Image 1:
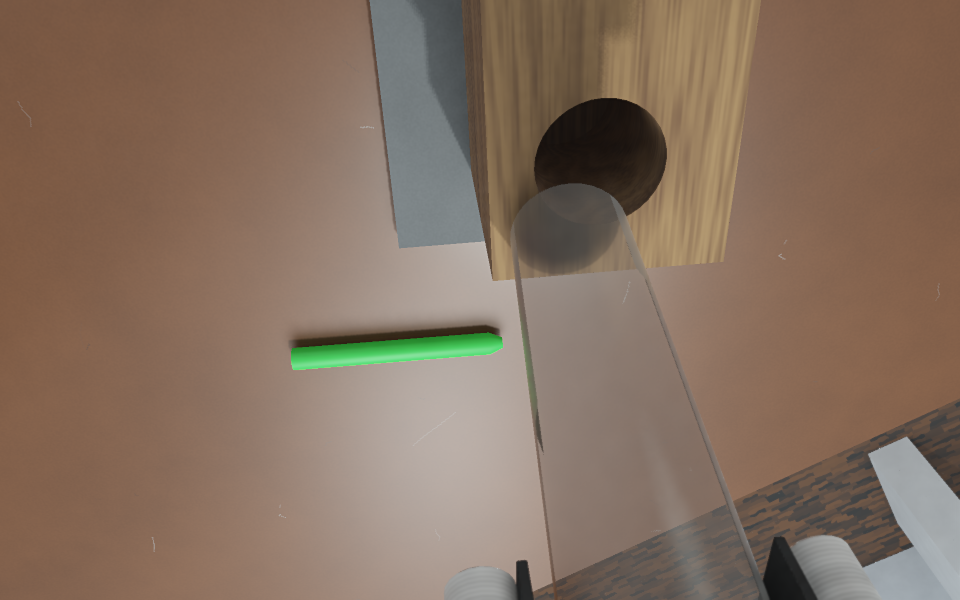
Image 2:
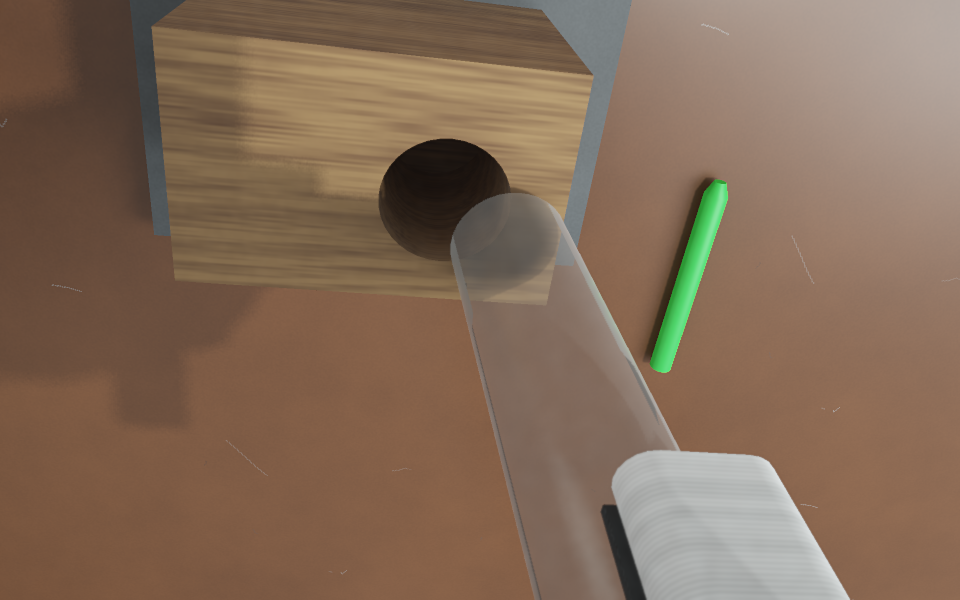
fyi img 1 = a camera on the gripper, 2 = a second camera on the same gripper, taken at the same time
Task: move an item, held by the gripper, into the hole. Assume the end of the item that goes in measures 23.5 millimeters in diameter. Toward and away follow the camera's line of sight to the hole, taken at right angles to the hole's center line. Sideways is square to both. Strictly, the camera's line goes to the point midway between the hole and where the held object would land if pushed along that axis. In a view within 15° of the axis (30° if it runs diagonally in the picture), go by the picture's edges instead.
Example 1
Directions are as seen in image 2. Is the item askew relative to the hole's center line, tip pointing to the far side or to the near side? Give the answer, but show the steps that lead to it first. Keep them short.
If it were straight, the item would be seen about 28° from end-on
It's seen about 33° from end-on
Its back end leans 33 - 28 = 5° to the far side, so its tip points to the near side
Answer: Near side
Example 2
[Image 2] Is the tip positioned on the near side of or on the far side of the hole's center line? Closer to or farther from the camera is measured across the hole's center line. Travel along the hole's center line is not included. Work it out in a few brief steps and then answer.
Image 2: tip at [507, 243], hole at [445, 202]
Image 1: tip at [568, 233], hole at [600, 164]
Let g be the gap along the axis, d the offset away from image 2's camera, and s the offset to the right in image 2
s ≈ 10.7 mm
In image 2 it looks 9.4 mm out along the axis: 0.41 g + 0.91 d - 0.08 s = 9.4
In image 1 it looks 8.4 mm out along the axis: 0.43 g - 0.2 d + 0.88 s = 8.4
Solving: g = 2.4 mm, d = 10.2 mm
Answer: Far side
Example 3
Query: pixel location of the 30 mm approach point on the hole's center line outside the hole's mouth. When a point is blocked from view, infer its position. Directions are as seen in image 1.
[642, 234]
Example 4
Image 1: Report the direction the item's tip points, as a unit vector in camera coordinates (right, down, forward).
[-0.03, -0.60, 0.80]
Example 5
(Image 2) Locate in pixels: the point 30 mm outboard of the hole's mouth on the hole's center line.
[453, 279]
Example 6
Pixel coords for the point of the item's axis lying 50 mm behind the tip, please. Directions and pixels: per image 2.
[573, 418]
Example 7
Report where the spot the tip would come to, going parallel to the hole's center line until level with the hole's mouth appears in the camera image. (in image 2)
[506, 237]
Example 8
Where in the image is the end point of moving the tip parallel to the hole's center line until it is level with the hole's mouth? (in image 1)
[566, 228]
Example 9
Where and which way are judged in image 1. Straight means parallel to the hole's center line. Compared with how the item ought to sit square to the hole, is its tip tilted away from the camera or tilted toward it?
Toward it
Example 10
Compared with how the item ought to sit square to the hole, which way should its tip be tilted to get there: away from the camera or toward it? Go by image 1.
Away from the camera
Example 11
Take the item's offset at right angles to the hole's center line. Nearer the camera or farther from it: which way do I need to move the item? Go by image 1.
Nearer the camera.
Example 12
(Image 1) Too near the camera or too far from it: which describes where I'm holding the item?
Too far from it.
